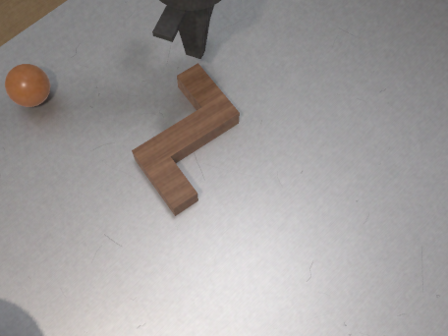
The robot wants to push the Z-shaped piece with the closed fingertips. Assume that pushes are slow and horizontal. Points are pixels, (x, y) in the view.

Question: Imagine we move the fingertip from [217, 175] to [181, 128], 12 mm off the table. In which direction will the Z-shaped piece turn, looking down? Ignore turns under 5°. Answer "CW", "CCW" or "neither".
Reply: neither
